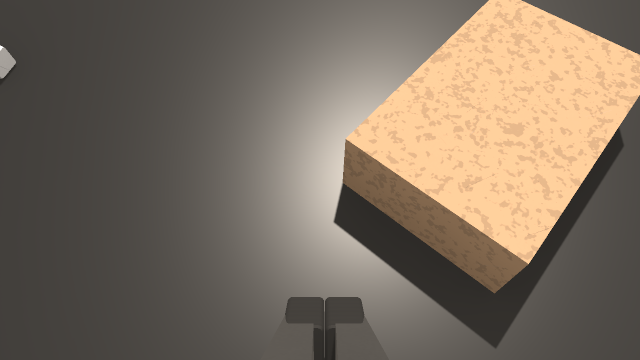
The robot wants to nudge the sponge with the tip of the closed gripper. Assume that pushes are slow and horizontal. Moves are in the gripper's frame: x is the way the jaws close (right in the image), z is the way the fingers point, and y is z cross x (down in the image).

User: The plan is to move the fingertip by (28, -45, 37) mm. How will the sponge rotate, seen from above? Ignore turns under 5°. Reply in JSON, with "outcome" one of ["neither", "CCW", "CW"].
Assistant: {"outcome": "CW"}
